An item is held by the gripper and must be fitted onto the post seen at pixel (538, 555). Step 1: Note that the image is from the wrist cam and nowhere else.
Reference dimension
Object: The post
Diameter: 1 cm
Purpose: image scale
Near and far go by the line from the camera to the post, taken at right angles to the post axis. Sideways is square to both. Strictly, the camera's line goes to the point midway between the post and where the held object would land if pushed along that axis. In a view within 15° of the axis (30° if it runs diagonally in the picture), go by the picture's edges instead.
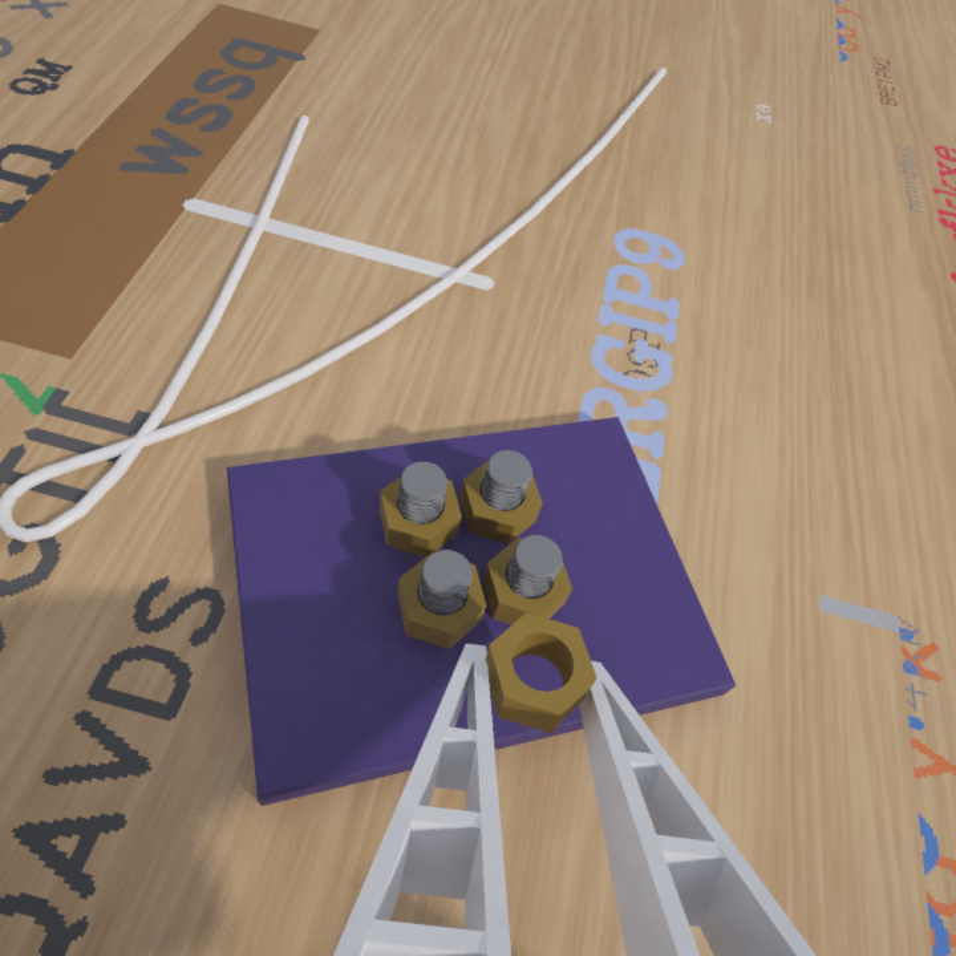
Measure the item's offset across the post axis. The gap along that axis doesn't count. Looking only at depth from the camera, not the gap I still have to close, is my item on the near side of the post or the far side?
It's on the near side.
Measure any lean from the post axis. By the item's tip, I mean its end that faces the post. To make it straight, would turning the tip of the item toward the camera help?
No
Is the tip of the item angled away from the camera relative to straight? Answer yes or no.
no
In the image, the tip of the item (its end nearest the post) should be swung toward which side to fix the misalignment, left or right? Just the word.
left
